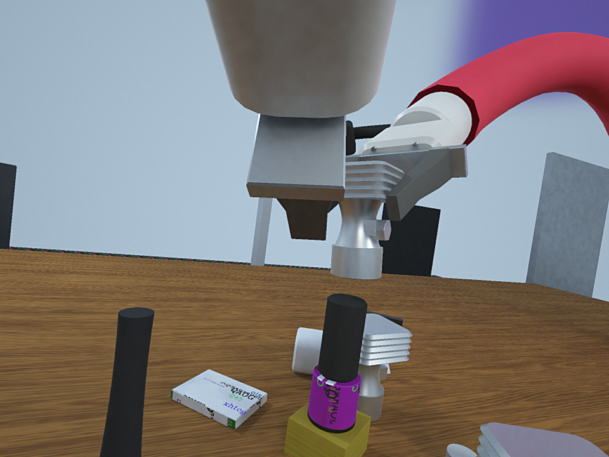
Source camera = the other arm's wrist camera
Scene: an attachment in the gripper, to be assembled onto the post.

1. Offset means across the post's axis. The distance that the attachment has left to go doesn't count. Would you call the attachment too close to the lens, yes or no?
No

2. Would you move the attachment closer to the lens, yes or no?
Yes

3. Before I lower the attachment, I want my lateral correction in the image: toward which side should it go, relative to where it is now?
The left.

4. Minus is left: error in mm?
2.9 mm

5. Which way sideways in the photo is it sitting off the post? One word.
right

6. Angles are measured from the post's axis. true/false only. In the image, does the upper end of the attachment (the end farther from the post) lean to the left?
true

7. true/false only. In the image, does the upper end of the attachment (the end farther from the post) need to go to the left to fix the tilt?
false
